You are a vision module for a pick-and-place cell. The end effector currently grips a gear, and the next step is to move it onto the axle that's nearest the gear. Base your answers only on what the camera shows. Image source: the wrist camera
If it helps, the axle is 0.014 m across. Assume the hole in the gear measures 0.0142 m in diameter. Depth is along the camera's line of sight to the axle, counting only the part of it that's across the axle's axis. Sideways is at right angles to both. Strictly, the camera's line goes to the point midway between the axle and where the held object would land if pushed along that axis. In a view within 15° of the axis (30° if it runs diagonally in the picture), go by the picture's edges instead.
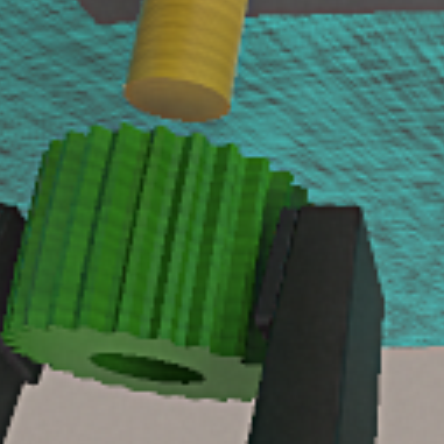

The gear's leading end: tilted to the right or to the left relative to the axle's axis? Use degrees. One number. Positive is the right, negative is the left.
+3

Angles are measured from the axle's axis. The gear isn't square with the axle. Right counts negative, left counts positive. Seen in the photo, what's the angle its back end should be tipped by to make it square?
-3°

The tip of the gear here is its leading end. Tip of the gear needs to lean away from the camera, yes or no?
No

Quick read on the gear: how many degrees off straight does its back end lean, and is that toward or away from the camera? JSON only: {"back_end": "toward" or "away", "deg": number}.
{"back_end": "toward", "deg": 5}

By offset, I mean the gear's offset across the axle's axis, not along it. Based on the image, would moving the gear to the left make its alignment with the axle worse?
No

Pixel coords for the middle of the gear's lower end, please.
(176, 191)

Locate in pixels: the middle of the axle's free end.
(176, 100)

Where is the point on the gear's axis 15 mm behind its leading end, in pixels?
(156, 306)

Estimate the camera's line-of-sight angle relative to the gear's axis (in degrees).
68

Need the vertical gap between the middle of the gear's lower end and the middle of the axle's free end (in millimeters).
10.9

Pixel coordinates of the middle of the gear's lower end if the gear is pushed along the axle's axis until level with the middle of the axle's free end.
(188, 111)

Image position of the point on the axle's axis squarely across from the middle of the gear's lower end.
(163, 183)
